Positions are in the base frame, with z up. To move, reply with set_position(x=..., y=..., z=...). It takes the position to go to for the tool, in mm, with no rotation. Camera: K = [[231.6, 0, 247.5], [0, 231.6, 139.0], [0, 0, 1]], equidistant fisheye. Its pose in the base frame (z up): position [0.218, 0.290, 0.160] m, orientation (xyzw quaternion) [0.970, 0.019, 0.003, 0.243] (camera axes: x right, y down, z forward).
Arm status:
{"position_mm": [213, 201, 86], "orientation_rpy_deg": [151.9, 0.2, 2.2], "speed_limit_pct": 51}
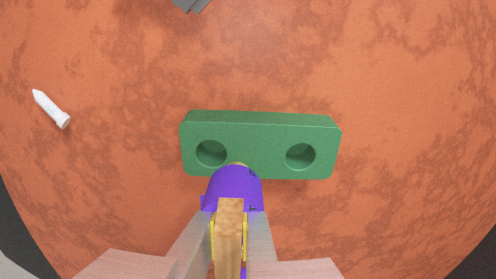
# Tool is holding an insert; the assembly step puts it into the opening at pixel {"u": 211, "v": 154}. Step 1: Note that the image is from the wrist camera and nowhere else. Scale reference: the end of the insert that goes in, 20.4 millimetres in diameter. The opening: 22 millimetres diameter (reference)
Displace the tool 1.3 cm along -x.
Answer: set_position(x=200, y=201, z=86)
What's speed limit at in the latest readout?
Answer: 51%
